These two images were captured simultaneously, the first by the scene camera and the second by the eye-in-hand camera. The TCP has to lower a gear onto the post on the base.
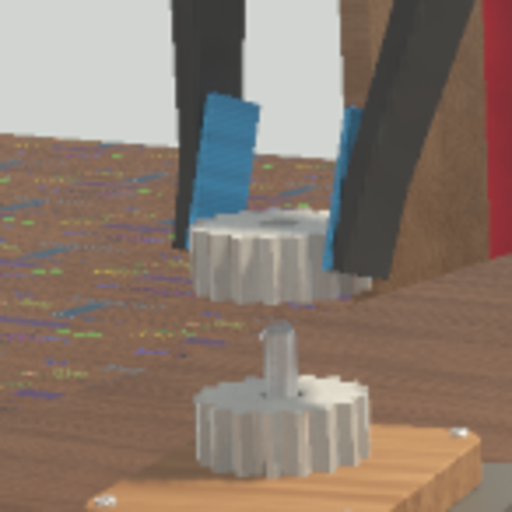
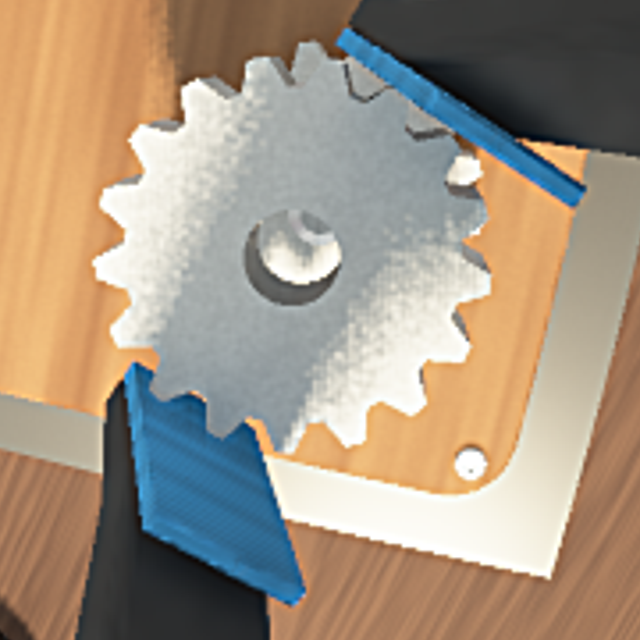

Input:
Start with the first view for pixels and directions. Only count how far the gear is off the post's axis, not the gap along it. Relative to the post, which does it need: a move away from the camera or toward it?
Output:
away
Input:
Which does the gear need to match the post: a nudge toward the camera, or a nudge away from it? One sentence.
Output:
It needs a nudge away from the camera.
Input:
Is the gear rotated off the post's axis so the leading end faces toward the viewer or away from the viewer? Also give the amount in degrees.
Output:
0°
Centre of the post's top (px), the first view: (278, 325)
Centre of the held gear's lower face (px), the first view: (282, 287)
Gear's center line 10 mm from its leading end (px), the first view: (279, 240)
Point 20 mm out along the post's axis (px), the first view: (273, 232)
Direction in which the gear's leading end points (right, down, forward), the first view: [-0.01, 0.96, 0.27]
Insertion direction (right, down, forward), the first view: [-0.01, 0.96, 0.27]
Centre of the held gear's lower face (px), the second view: (301, 238)
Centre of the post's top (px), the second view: (320, 214)
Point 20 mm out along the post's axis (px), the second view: (309, 238)
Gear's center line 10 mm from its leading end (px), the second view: (294, 252)
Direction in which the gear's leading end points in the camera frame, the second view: [0.25, -0.15, 0.96]
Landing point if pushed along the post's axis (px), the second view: (306, 228)
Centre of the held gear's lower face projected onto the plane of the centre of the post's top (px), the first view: (284, 327)
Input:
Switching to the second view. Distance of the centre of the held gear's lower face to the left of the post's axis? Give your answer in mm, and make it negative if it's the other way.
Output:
1.5
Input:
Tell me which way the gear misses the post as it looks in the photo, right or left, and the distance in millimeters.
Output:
Left, 1.5 millimeters
